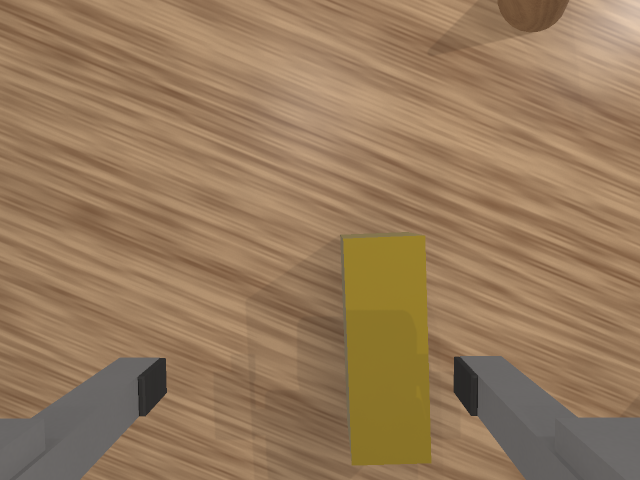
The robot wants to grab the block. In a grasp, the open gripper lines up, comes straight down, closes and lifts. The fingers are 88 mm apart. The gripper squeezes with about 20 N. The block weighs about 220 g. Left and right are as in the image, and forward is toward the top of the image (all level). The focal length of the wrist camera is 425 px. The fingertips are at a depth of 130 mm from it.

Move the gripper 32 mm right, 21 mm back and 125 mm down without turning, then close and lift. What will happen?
It's held firmly, and lifts cleanly.

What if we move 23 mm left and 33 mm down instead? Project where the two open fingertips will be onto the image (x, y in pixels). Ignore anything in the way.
(139, 343) and (367, 342)

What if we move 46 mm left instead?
(21, 374) and (304, 373)

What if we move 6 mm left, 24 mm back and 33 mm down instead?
(183, 405) and (410, 404)

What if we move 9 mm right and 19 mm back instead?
(197, 434) and (481, 434)

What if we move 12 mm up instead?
(151, 390) and (466, 390)

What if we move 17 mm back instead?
(167, 427) and (452, 427)

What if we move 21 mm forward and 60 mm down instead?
(216, 280) and (413, 278)
